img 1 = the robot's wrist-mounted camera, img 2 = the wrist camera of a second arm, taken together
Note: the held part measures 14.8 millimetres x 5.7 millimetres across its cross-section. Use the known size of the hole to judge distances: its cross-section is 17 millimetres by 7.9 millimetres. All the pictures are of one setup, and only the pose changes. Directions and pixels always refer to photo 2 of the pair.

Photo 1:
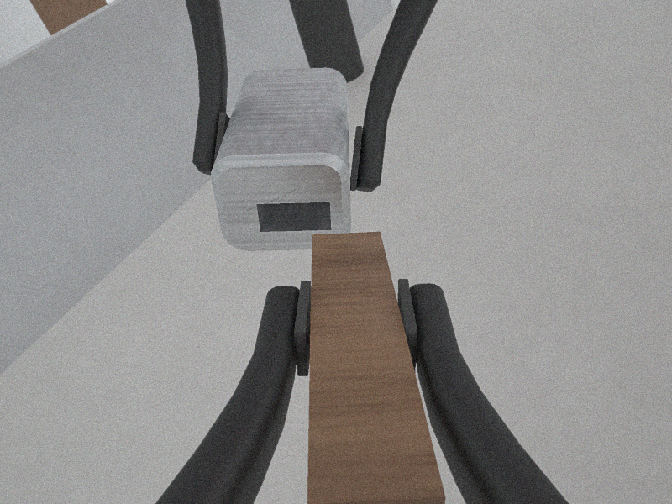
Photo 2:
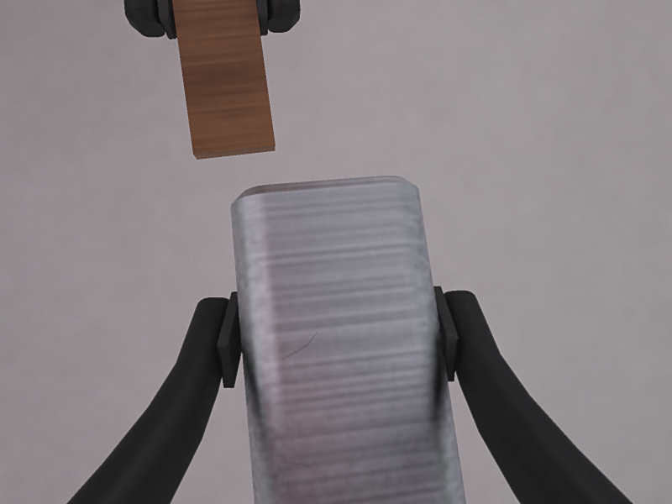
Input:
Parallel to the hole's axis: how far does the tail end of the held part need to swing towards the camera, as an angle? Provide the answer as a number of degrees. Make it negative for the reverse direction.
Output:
-11.6
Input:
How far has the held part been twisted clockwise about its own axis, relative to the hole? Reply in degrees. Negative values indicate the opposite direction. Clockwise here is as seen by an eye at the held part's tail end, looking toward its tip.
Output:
0.0
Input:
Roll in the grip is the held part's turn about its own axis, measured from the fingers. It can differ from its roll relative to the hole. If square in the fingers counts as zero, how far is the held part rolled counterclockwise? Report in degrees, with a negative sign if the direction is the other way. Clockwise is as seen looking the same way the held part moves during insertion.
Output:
0.4
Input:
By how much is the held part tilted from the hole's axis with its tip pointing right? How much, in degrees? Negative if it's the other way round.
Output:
2.2

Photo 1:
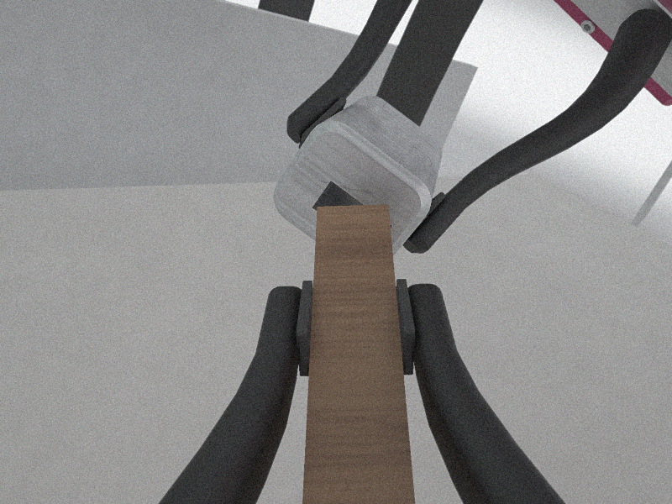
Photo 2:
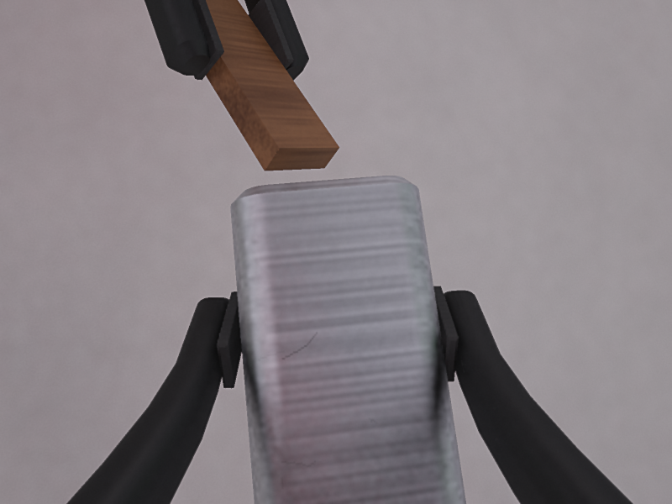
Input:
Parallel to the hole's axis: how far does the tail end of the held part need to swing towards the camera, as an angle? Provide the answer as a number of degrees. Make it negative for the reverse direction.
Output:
11.7
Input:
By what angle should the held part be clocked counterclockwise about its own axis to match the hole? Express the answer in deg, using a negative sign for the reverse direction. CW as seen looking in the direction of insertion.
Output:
-34.4
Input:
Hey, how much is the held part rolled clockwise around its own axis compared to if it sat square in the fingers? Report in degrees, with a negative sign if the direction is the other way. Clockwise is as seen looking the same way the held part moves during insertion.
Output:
-0.7
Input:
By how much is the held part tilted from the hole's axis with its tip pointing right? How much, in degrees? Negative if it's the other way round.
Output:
23.5

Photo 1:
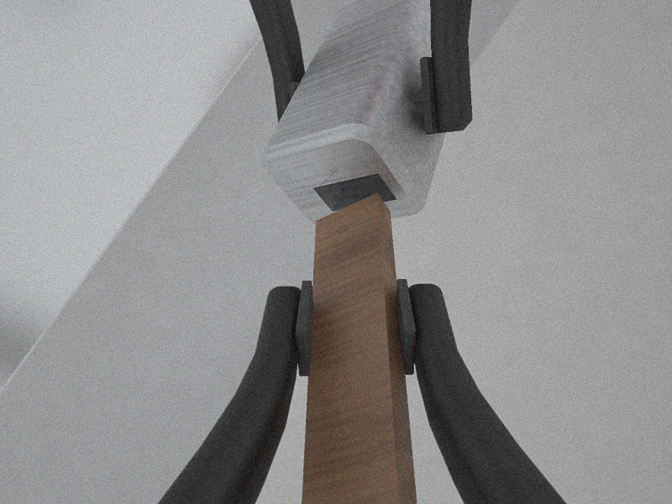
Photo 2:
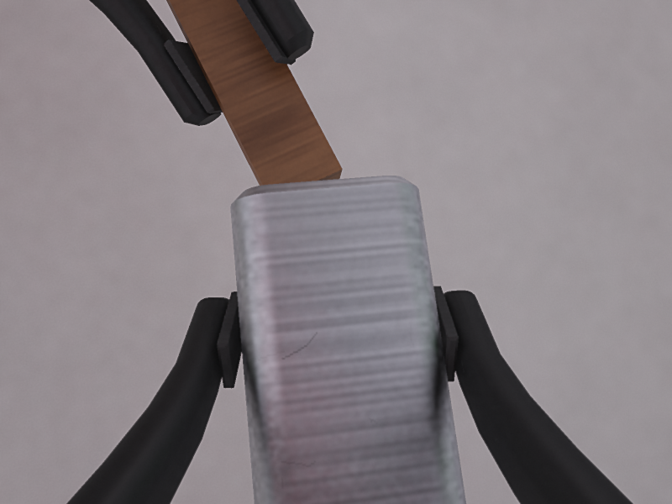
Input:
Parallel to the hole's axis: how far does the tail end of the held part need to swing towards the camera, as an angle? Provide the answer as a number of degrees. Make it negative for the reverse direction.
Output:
-2.0
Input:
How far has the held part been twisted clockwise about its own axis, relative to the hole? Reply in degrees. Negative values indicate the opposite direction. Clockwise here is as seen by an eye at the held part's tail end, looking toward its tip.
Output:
1.0
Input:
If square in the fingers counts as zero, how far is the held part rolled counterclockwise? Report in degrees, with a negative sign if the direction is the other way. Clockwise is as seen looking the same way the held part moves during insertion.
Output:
29.1
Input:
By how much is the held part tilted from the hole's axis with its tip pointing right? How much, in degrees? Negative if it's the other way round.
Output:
20.5

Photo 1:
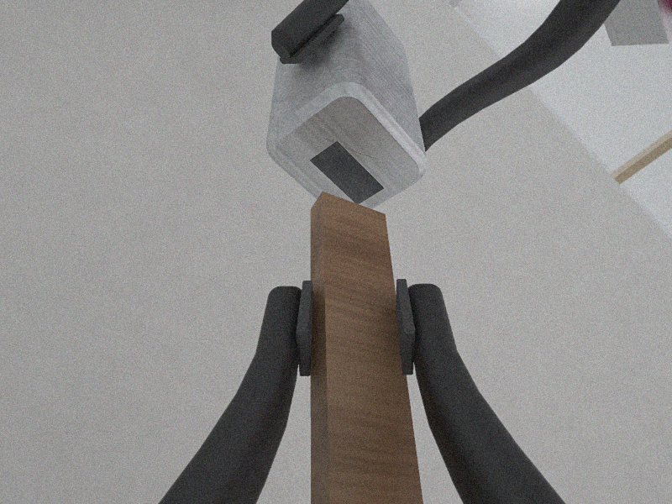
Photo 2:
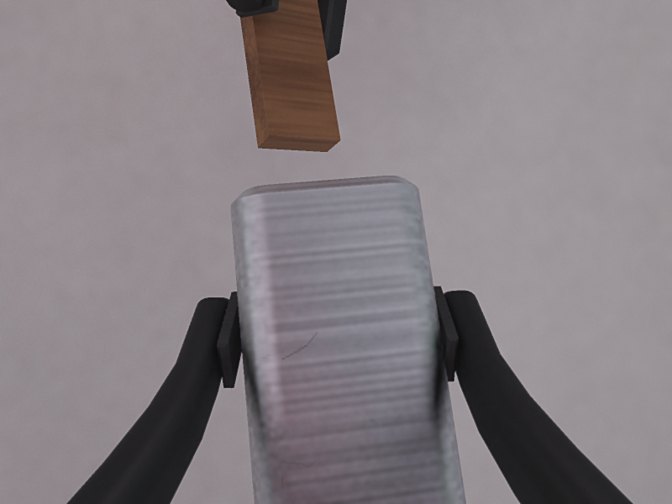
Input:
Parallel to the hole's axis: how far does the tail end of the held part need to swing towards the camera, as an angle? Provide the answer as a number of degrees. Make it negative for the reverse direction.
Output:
-0.2
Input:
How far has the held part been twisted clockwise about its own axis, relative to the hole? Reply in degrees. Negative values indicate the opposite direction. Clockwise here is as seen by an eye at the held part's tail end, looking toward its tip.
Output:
-23.0
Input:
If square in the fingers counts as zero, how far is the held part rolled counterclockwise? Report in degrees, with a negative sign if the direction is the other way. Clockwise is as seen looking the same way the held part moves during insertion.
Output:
-29.4
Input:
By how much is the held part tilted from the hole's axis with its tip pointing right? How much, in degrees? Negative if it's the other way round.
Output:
2.3
